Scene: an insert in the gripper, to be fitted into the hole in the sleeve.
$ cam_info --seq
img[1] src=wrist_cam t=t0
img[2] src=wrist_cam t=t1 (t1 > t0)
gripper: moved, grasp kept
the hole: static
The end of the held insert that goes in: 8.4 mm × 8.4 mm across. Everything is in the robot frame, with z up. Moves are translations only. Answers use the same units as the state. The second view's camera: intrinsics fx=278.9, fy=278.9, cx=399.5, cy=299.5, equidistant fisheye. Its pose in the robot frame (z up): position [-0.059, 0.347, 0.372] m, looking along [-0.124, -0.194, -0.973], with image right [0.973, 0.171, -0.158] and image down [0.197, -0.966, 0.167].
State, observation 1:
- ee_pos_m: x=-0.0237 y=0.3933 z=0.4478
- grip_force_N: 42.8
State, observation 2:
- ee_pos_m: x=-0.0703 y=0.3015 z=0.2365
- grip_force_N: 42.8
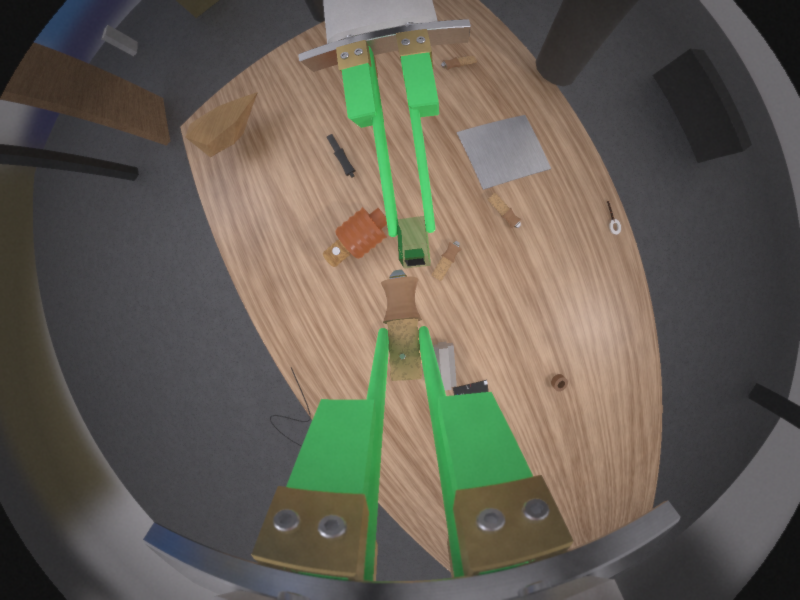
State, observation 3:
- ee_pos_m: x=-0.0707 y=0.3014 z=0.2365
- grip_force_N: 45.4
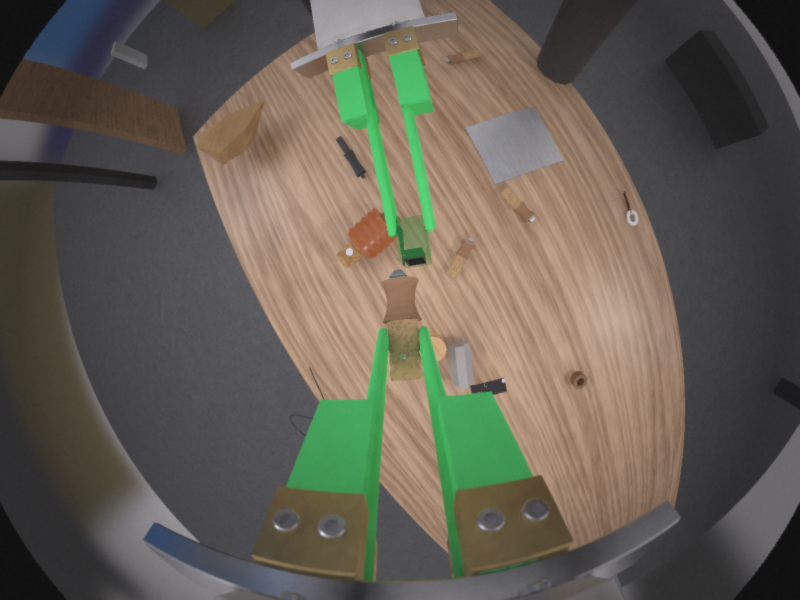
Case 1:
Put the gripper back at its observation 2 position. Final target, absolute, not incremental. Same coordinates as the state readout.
x=-0.0703 y=0.3015 z=0.2365
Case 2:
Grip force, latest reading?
45.4 N
